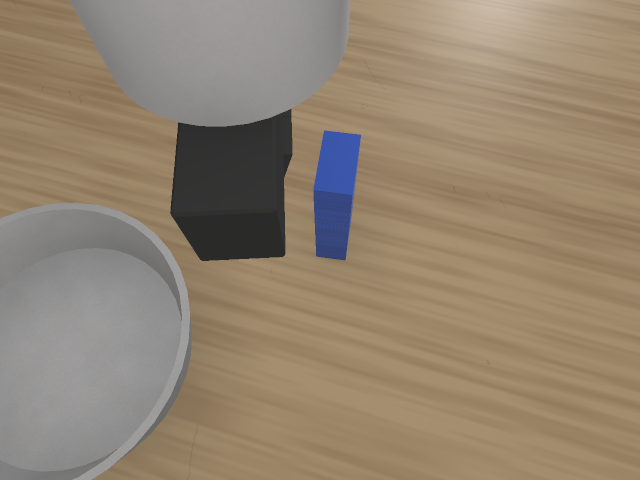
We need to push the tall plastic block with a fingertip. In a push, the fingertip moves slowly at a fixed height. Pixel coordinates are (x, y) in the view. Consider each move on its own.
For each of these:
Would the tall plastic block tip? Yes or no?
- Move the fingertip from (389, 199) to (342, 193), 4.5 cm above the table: Yes
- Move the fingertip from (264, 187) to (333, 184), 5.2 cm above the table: Yes
